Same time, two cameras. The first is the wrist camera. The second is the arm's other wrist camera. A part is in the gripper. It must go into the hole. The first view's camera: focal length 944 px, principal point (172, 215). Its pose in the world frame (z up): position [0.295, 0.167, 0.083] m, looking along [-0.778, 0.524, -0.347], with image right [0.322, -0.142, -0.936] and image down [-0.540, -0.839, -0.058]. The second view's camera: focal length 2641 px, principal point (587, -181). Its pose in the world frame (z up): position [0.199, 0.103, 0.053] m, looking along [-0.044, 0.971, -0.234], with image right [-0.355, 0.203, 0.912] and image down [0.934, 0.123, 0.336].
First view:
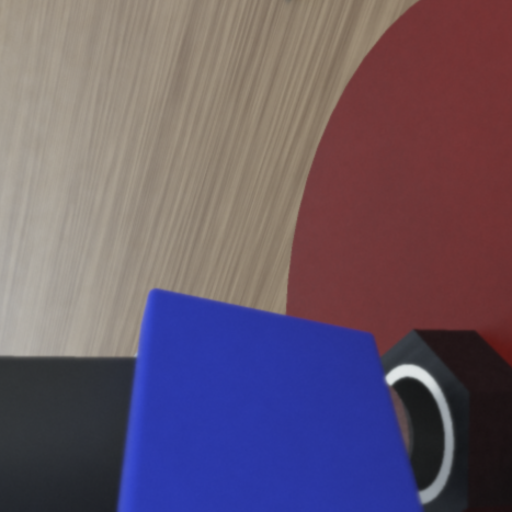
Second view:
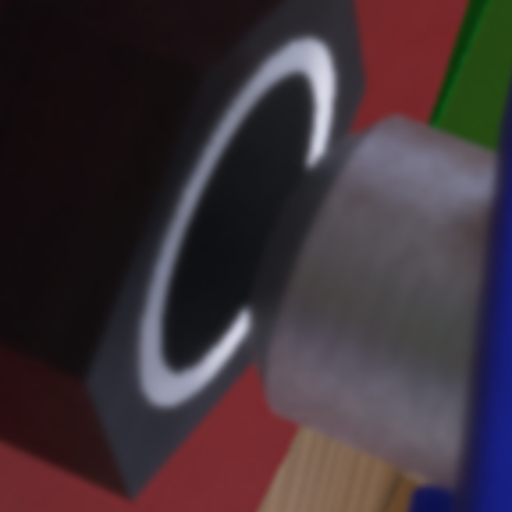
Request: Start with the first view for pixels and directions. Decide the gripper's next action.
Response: It's lined up and straight, so push it straight in.
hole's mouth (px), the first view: (410, 433)
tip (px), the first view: (390, 433)
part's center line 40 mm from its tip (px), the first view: (8, 441)
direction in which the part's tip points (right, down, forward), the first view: [0.94, 0.06, 0.34]
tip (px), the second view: (299, 246)
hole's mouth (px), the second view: (240, 221)
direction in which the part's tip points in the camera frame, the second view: [-0.91, -0.33, 0.23]
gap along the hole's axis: 2.4 mm
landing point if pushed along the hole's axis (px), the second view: (240, 221)
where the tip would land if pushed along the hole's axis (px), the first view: (410, 432)
